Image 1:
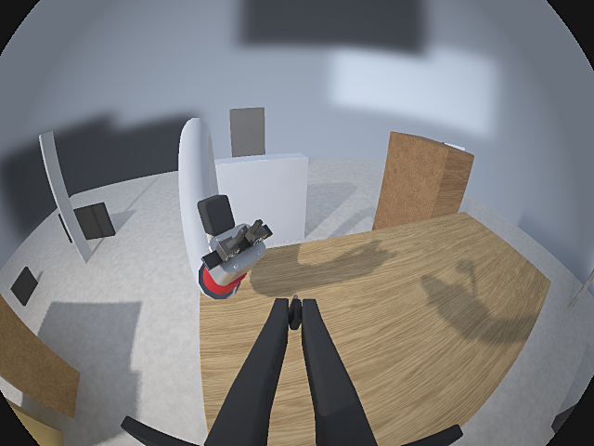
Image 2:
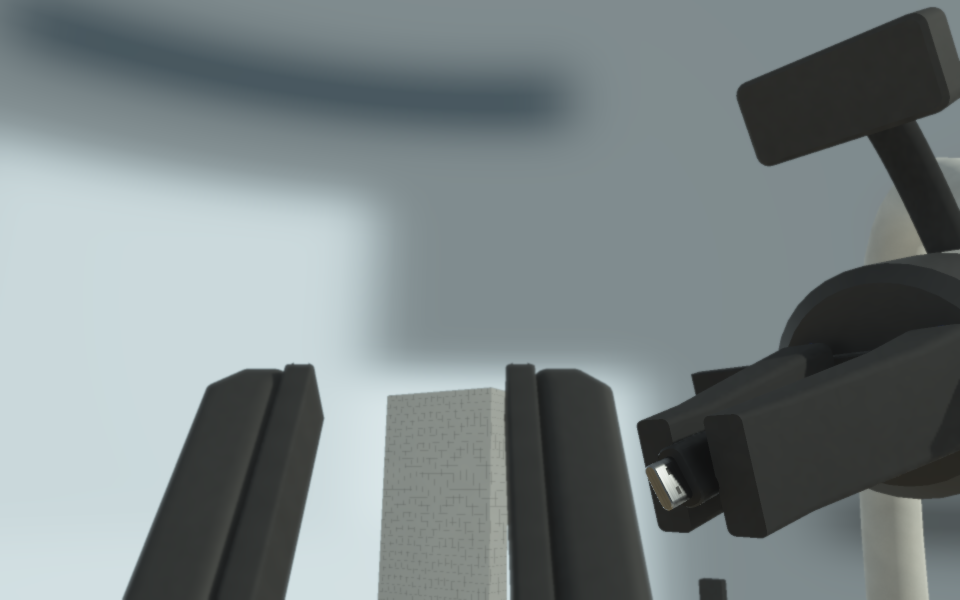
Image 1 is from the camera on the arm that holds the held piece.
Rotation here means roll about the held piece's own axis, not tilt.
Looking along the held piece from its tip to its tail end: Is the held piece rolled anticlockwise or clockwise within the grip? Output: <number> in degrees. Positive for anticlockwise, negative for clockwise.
19

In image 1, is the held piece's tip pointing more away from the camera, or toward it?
away

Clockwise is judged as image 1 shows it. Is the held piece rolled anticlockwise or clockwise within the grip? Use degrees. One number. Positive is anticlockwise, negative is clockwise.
-19

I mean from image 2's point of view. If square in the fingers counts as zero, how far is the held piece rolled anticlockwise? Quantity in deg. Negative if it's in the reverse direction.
19

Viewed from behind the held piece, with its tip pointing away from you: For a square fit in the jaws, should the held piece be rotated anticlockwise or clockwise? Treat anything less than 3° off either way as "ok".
anticlockwise
